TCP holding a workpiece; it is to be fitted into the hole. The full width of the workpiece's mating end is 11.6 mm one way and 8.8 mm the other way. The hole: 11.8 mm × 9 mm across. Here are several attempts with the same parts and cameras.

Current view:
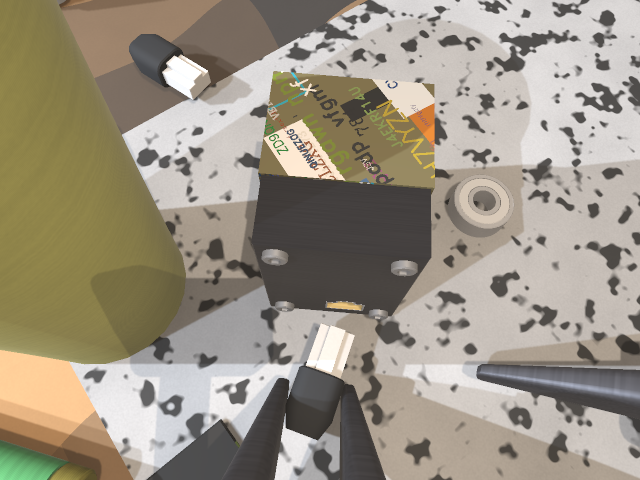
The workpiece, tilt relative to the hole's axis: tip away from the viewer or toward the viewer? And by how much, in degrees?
Away, 1°
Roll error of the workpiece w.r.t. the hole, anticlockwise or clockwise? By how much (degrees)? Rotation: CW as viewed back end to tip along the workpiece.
0°
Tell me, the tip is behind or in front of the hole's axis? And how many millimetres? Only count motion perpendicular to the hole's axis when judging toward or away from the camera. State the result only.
In front, 1 mm

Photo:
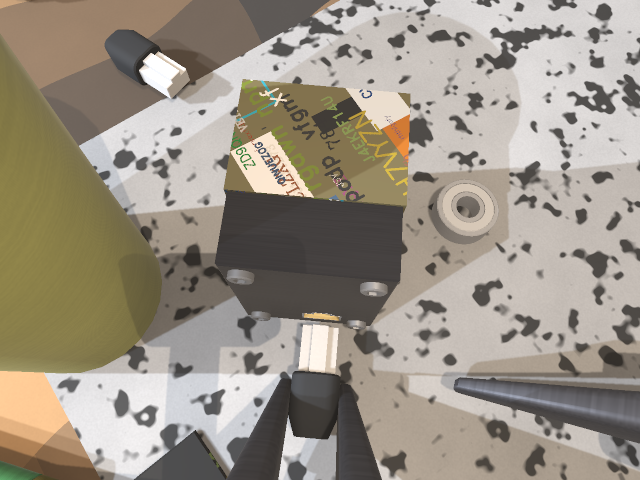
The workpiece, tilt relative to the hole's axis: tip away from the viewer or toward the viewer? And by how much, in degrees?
0°
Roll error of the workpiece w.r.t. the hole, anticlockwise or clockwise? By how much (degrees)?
0°
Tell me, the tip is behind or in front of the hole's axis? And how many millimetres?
0 mm

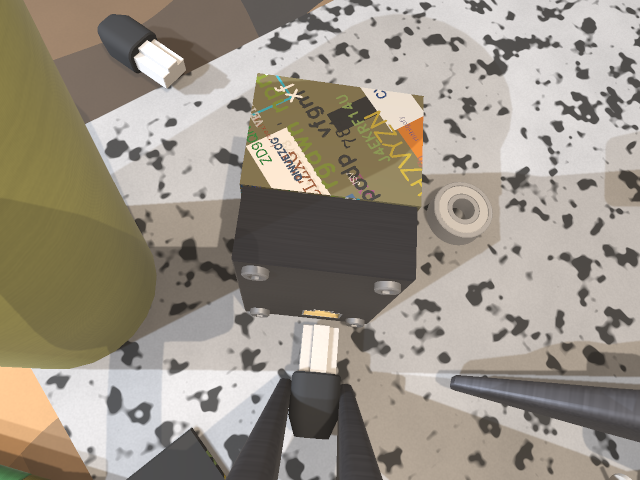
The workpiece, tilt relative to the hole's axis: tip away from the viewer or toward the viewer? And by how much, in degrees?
0°
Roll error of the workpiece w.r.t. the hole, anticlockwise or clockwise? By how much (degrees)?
0°
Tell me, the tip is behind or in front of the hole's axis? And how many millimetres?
0 mm

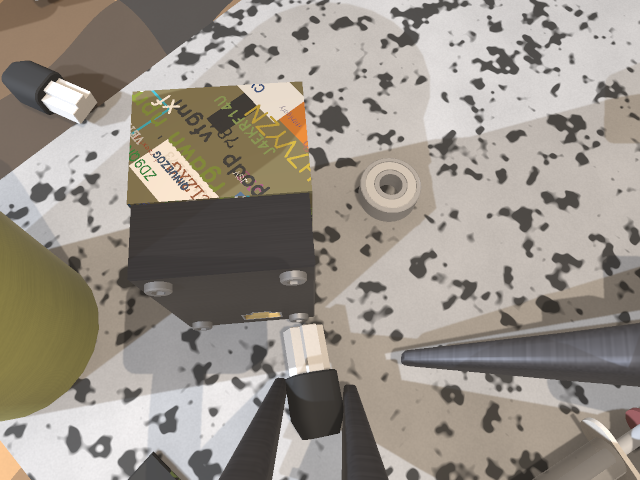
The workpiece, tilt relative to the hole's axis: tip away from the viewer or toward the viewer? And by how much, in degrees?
0°
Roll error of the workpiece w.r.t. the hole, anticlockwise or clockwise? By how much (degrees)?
Clockwise, 23°

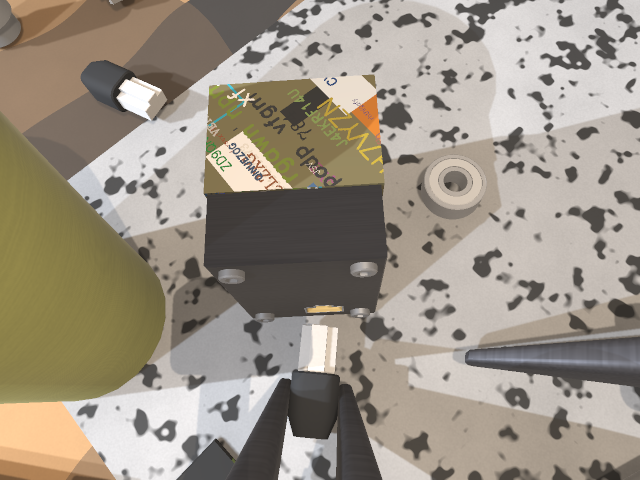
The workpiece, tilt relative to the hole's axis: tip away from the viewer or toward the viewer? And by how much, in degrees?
Toward, 1°
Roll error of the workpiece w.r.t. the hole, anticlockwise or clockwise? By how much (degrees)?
Clockwise, 1°
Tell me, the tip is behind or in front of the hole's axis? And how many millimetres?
0 mm

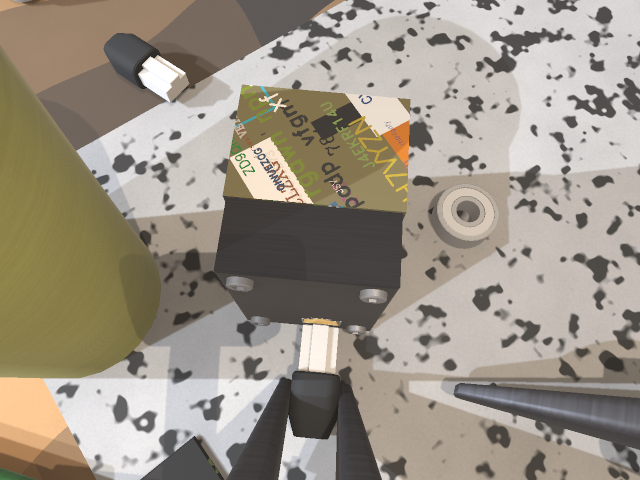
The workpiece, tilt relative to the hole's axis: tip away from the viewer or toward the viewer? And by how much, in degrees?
0°
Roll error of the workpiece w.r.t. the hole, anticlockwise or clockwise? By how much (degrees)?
0°
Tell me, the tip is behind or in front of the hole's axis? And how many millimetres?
0 mm
